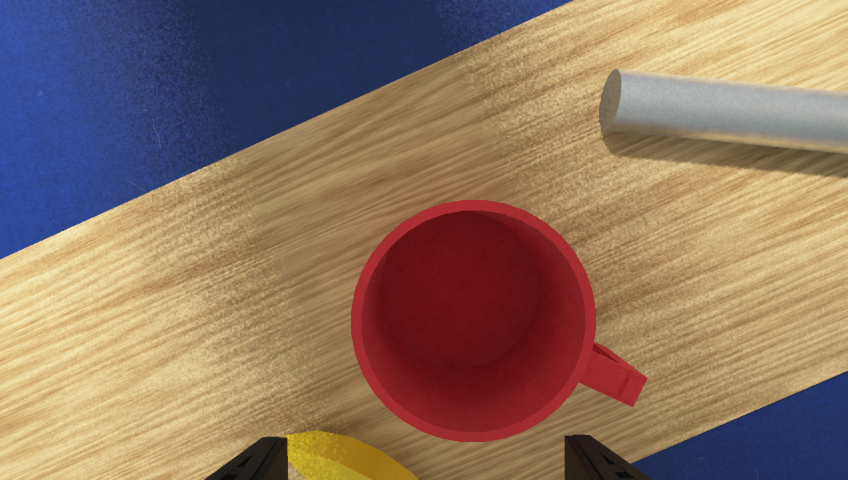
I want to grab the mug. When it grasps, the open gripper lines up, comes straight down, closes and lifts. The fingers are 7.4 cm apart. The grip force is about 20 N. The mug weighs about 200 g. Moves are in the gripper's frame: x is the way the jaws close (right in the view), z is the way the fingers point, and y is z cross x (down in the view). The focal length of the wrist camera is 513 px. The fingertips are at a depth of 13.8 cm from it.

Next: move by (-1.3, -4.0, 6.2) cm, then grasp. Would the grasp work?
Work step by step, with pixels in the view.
Open fingertips: (293, 282) and (486, 281)
Their height above the table: 4.8 cm
Way in: clear.
The fingers overlap it by 2.8 cm from their tips.
Width at the pads: 0.7 cm
Once gripped, the pads press on it head-on.
Weight: about 200 g
Center of mass: (475, 305), 4.4 cm horizontally from the middle of where it's gripped
The pads can hold that.
Answer: Yes.

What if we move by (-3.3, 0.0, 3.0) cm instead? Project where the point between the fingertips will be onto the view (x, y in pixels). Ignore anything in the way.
(324, 415)

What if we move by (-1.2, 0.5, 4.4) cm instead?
(391, 413)

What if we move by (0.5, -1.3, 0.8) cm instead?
(443, 401)

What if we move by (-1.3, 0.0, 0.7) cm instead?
(380, 447)

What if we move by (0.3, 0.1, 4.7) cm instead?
(434, 399)

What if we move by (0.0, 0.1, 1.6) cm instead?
(425, 436)

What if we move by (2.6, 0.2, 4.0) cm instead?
(501, 409)
